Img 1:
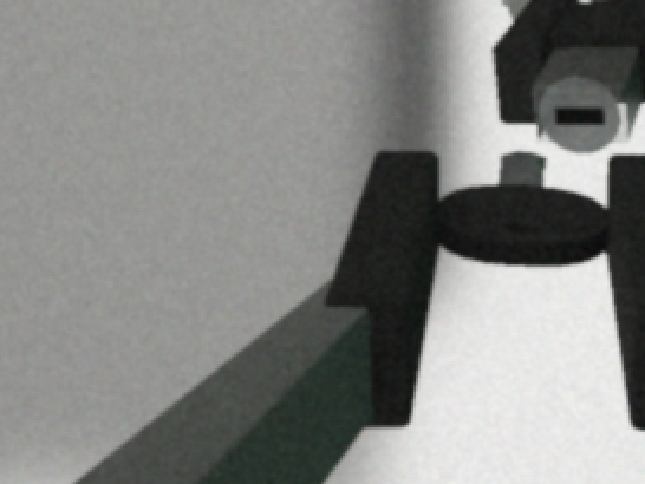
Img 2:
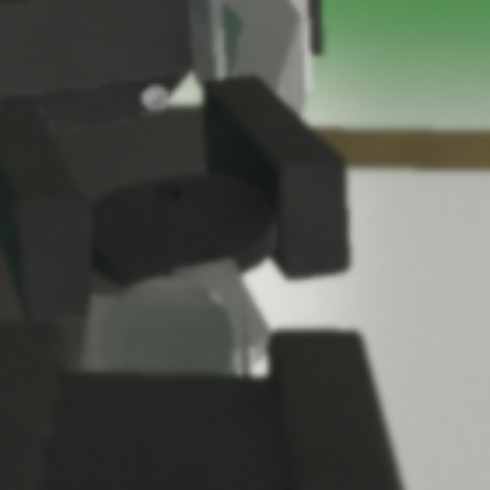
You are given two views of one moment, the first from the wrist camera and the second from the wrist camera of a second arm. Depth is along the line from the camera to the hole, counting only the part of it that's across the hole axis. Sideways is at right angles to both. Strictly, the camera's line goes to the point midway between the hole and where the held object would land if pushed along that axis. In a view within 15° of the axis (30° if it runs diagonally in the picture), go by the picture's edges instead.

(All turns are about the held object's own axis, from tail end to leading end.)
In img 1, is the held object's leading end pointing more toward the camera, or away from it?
away
